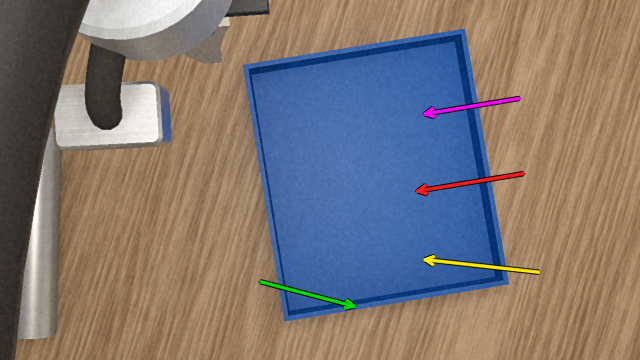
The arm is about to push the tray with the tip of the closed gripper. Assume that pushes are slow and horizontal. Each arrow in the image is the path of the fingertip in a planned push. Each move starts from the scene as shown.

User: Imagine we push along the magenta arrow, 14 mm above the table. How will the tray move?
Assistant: It slides, and turns counterclockwise by about 10° (seen from above).

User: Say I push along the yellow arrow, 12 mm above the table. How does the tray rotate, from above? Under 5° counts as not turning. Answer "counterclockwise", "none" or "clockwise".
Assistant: clockwise

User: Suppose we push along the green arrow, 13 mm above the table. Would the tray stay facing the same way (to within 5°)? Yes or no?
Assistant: No
